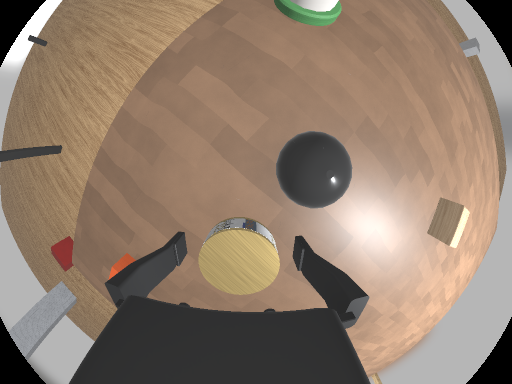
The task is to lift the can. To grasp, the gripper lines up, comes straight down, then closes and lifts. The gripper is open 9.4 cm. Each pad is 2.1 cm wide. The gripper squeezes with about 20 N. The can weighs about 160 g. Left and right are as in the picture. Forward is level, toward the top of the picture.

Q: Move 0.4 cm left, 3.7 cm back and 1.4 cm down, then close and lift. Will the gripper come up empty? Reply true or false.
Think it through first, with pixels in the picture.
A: Open fingertips: (192, 266) and (283, 270)
Their height above the table: 3.9 cm
Way in: clear.
Between the pads: nothing. They close 0.4 cm short of it.
Answer: true
